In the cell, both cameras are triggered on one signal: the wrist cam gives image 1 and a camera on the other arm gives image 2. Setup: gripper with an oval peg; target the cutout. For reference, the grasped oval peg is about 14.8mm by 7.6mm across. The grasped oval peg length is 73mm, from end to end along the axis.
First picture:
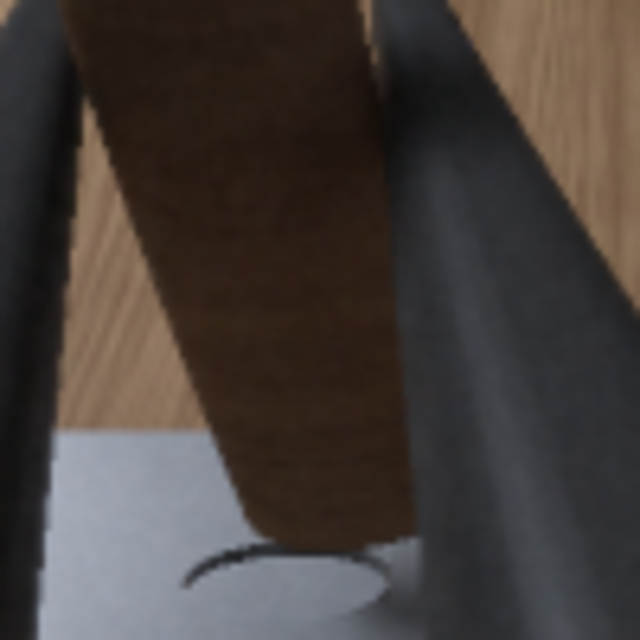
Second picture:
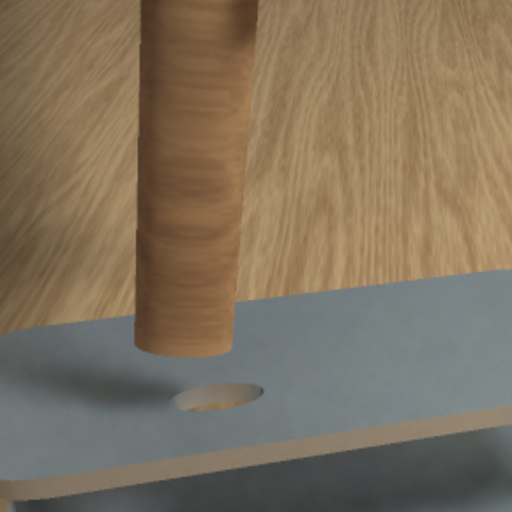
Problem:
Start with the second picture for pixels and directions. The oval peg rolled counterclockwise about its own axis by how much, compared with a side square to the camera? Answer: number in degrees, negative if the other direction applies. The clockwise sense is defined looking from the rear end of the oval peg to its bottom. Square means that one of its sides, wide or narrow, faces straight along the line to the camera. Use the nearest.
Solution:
5
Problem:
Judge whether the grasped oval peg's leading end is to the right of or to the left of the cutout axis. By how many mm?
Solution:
4.2 mm left
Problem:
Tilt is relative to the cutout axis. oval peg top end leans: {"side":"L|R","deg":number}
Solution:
{"side":"R","deg":9}
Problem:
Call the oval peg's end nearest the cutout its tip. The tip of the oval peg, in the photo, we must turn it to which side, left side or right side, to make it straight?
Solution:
right
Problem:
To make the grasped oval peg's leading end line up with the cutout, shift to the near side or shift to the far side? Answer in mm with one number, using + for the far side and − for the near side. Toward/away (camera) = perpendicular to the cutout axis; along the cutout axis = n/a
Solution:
2.2
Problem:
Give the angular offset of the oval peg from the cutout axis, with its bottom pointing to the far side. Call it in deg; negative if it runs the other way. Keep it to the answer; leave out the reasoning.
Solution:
2
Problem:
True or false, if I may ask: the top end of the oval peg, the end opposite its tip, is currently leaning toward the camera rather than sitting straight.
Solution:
True
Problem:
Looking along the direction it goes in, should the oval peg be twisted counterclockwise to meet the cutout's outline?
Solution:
Yes.
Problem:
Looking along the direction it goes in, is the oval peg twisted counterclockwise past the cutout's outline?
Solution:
No.
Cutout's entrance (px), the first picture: [287, 582]
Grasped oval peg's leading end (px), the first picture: [351, 510]
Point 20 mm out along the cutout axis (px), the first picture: [294, 492]
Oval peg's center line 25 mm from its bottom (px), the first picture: [306, 364]
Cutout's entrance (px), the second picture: [216, 396]
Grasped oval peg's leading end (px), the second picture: [183, 345]
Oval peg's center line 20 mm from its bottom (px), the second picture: [189, 223]
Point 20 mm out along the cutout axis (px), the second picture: [204, 283]
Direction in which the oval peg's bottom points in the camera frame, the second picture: [-0.16, 0.80, 0.57]
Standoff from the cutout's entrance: 11.0 mm
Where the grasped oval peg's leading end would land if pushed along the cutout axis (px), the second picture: [191, 406]
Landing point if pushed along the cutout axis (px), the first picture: [344, 558]
